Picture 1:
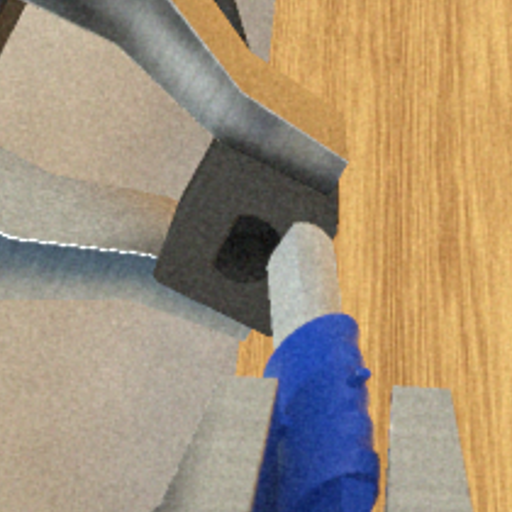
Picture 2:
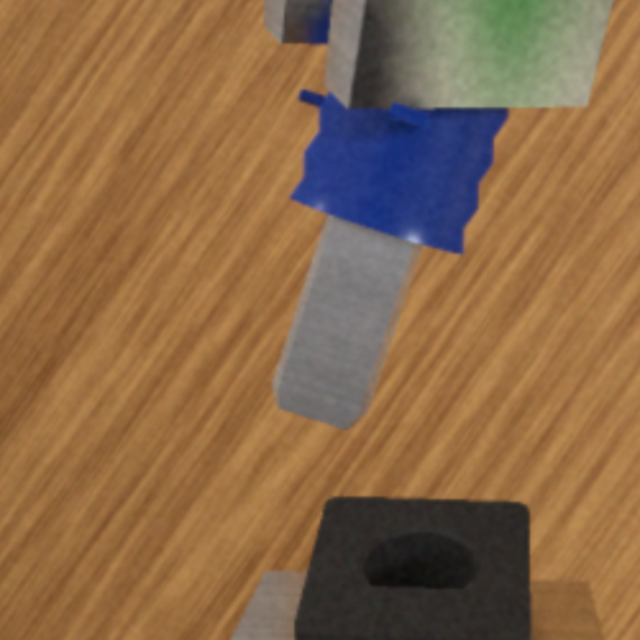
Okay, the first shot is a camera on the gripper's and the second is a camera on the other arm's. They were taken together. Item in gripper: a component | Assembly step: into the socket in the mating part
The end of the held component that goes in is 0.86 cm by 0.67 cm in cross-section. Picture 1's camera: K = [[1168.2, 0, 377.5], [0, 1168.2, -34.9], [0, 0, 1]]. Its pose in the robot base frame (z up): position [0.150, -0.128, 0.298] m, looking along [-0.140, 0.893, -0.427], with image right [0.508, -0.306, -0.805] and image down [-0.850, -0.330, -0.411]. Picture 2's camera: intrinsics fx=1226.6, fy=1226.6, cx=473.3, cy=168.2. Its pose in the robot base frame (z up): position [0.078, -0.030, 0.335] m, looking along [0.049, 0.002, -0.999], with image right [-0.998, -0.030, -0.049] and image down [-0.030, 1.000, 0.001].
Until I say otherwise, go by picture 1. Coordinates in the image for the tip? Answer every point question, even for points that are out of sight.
x=297, y=242

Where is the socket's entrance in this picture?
x=245, y=251

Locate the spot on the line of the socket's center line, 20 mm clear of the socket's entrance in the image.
x=231, y=323

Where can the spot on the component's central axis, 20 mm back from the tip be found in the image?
x=312, y=381

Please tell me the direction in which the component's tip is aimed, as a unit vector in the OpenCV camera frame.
[-0.14, -0.55, 0.82]

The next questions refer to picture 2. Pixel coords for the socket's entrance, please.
x=420, y=562

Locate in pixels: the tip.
x=314, y=413

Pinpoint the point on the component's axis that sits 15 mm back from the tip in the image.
x=369, y=247

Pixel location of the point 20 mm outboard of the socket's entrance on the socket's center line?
x=419, y=353

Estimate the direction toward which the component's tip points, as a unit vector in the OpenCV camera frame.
[-0.31, 0.95, 0.03]

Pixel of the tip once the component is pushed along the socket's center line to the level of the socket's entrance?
x=318, y=535

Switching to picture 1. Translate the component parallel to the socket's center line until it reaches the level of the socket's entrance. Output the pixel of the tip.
x=301, y=204

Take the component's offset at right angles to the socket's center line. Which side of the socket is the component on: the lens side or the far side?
the lens side

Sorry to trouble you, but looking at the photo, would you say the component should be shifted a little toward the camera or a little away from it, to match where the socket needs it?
away

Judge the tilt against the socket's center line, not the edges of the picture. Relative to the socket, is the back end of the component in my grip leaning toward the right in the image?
Yes

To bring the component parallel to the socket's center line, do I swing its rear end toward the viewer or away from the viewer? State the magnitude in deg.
22° toward
